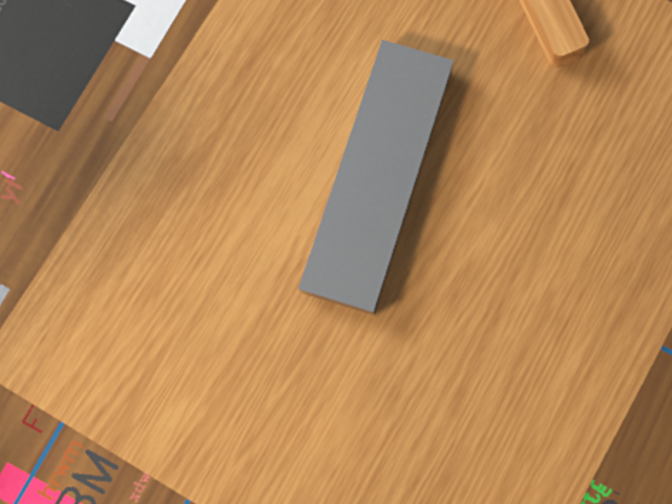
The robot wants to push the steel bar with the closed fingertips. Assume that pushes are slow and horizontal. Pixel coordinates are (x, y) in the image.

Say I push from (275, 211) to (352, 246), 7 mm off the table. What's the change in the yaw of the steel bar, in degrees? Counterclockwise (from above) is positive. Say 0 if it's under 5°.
19
